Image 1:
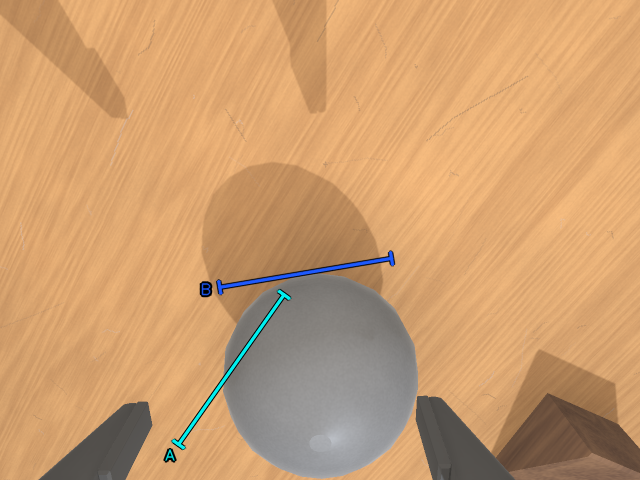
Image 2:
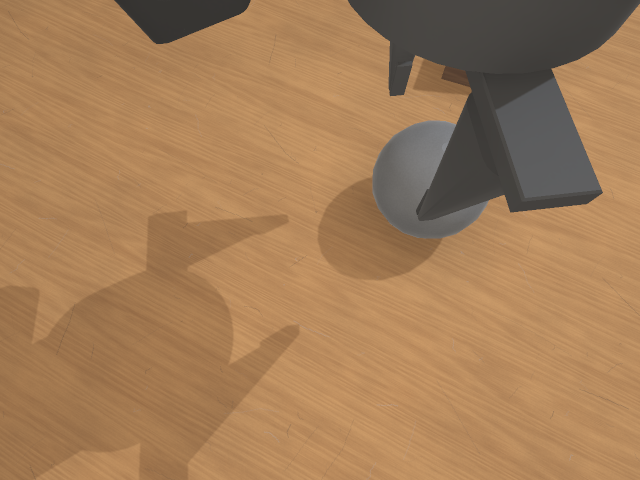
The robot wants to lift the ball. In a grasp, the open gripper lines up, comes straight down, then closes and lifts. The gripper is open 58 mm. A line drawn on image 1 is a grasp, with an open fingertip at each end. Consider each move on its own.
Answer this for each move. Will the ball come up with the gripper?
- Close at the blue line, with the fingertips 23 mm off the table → No.
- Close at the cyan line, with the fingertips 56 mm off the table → No.
